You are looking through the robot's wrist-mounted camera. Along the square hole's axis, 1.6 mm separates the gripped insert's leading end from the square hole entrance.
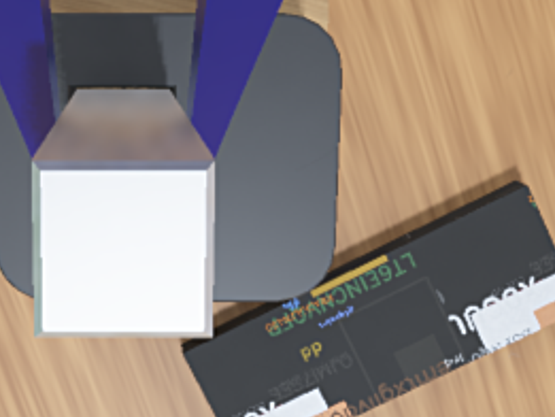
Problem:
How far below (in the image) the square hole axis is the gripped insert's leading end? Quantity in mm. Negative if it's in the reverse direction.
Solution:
-1.0

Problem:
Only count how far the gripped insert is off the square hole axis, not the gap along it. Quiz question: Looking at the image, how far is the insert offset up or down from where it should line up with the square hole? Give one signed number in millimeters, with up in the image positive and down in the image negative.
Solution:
+1.0 mm

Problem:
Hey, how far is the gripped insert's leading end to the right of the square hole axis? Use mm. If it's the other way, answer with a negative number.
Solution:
0.1

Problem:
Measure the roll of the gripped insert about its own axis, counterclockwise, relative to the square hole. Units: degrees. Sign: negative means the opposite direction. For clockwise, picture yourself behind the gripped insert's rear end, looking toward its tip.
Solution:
0
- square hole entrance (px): [122, 138]
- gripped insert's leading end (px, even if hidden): [123, 134]
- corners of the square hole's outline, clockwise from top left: [71, 87], [173, 87], [173, 189], [72, 189]
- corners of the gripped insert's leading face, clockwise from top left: [82, 93], [163, 93], [163, 174], [83, 174]
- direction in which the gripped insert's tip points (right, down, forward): [0.00, -0.19, 0.98]
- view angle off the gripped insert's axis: 6°
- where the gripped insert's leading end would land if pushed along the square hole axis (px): [123, 132]
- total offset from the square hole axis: 1.0 mm
